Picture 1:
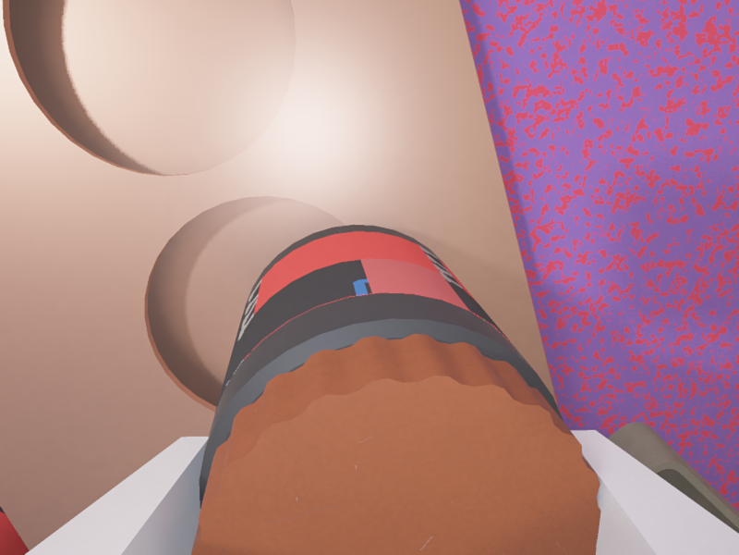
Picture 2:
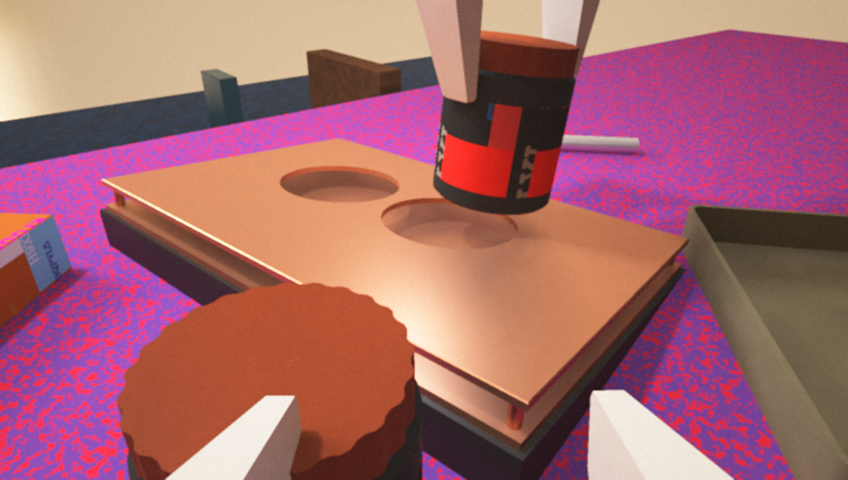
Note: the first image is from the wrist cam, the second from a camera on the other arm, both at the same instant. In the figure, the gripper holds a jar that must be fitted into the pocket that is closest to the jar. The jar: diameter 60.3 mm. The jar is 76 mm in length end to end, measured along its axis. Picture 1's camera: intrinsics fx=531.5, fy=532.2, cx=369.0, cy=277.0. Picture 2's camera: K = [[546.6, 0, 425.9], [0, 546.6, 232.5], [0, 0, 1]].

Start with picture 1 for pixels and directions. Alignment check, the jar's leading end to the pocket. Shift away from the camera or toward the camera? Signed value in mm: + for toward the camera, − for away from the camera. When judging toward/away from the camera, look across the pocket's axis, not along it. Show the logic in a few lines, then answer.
Picture 1: leading end at [355, 331], pocket at [269, 316]
Picture 2: leading end at [489, 193], pocket at [449, 220]
Let g be the gap along the axis, d the offset away from picture 1's camera, and s the offset to the right in picture 1
s ≈ 23.9 mm
In picture 1 it looks -0.1 mm out along the axis: 0.34 g + 0.92 d - 0.21 s = -0.1
In picture 2 it looks 16.3 mm out along the axis: 0.93 g - 0.28 d + 0.22 s = 16.3
Solving: g = 12.1 mm, d = 0.9 mm
So: +0.9

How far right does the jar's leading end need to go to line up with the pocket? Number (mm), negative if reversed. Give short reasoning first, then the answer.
Leading end at [355, 331], pocket at [269, 316]
Gap along the axis ≈ 12.1 mm
Pushed straight in, it lands at [351, 316]
Its miss has a component of 82.5 px right
Scale that way ≈ 3.46 px/mm
Offset = 82.5 / 3.46 = 23.8 mm
So: -23.8

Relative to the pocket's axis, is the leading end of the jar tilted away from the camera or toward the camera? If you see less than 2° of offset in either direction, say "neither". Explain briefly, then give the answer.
If it were straight, the jar would be seen about 22° from end-on
It's seen about 25° from end-on
Its tail end leans 25 - 22 = 3° away from the camera, so its leading end points toward the camera
So: toward
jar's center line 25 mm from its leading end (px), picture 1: [365, 376]
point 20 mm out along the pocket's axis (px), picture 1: [264, 343]
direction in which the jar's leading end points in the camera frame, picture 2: [-0.11, 0.90, 0.42]
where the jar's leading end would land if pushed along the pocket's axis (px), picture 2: [487, 214]
